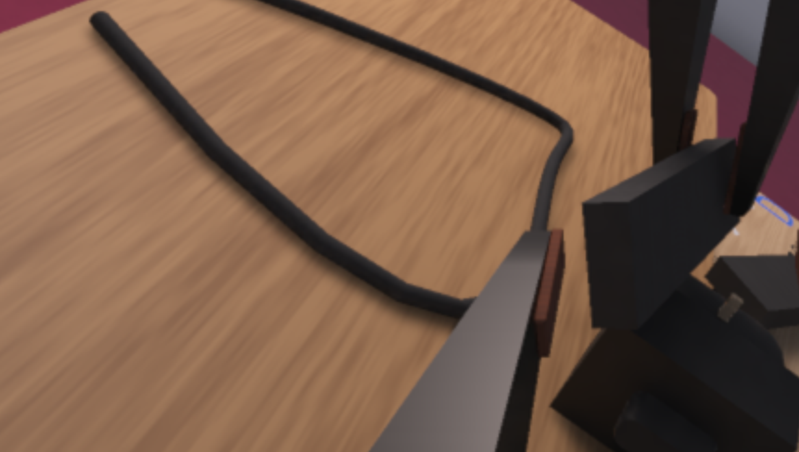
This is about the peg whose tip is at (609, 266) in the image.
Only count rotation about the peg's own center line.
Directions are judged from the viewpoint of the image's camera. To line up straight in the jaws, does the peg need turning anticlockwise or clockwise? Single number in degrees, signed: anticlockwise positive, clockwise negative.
-15

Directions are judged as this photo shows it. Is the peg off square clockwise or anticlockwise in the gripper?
Anticlockwise

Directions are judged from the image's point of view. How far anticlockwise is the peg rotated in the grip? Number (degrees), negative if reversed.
15

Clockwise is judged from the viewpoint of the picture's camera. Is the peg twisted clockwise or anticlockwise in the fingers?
Anticlockwise
